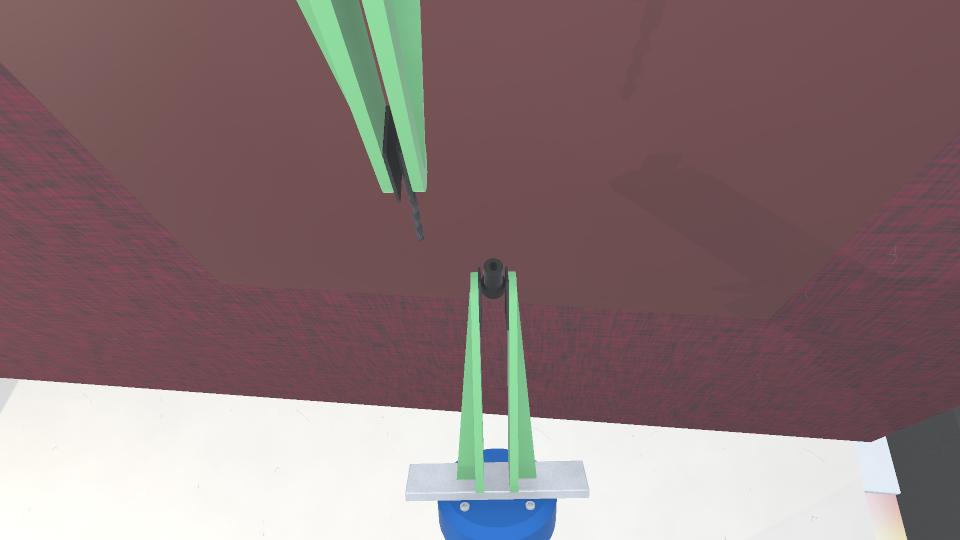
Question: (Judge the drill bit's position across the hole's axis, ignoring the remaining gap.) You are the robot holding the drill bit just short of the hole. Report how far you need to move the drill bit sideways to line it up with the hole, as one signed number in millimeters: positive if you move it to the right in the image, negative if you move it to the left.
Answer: +28.1 mm
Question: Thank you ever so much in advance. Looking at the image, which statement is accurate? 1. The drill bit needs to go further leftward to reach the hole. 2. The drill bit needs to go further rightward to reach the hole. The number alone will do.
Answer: 2
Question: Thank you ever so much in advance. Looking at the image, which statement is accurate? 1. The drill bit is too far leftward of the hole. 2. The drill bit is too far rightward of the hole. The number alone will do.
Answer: 1
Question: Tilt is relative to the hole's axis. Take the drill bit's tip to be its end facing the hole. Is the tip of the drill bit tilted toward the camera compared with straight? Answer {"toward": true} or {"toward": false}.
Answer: {"toward": true}
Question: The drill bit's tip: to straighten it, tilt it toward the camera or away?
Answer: Away, by 2°.
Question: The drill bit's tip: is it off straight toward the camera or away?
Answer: Toward, by 2°.
